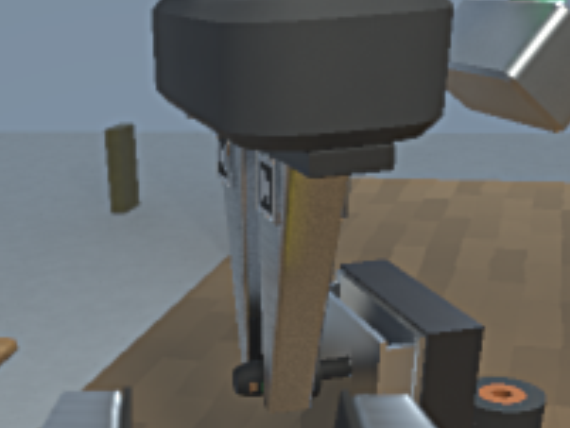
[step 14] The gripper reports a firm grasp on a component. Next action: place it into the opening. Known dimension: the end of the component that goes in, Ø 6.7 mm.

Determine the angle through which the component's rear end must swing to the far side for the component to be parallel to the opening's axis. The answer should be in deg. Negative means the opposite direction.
0
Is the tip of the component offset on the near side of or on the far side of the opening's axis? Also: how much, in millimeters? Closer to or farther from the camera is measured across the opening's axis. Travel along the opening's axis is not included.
Can't tell exactly from this view: probably between 7.0 mm to the near side and 4.0 mm to the far side. A closer look or another angle would help.
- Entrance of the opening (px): (348, 366)
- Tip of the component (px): (347, 366)
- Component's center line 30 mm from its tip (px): (259, 378)
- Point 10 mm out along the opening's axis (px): (319, 370)
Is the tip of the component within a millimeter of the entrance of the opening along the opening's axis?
Yes
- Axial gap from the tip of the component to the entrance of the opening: 0.2 mm
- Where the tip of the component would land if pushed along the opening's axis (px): (348, 366)
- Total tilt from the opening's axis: 0 degrees
